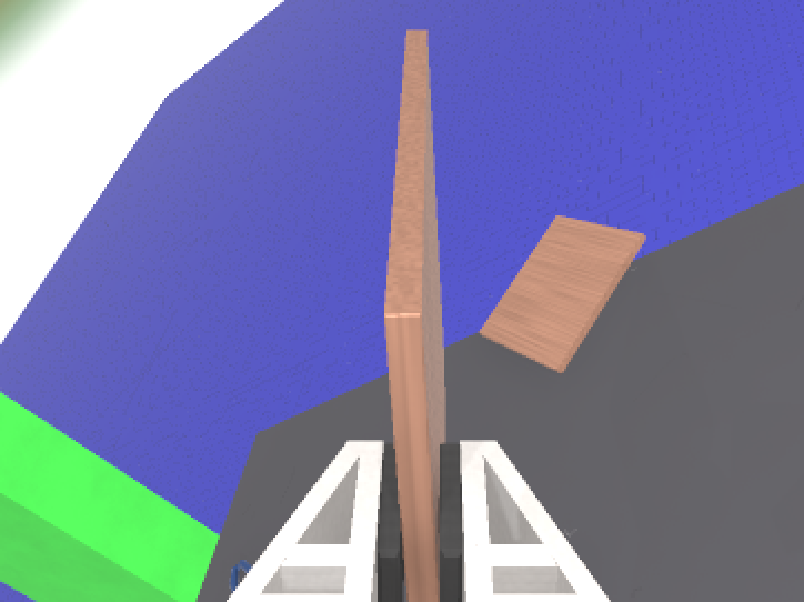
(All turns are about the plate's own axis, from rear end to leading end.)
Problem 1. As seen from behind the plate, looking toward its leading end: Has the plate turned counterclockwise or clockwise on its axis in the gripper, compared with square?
counterclockwise

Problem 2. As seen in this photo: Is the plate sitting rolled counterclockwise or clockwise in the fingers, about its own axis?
counterclockwise

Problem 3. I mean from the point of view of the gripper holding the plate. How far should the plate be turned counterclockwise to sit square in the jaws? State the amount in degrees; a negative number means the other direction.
-3

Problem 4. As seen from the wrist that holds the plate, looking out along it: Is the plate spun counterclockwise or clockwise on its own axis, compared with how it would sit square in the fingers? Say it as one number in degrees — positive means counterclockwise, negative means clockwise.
3
